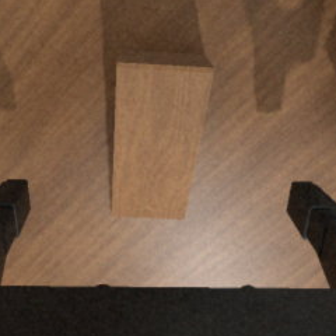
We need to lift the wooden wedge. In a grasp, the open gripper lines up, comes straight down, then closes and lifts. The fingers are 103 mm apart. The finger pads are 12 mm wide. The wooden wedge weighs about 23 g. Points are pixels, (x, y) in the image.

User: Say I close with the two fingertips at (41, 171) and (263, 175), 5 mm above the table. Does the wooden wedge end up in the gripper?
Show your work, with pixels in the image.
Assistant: Way in: clear.
The fingers overlap it by 6 mm from their tips.
Width at the pads: 36 mm
Once gripped, the pads press on it head-on.
Weight: about 23 g
Center of mass: (156, 126), 25 mm horizontally from the middle of where it's gripped
The pads can hold that.
Answer: Yes.
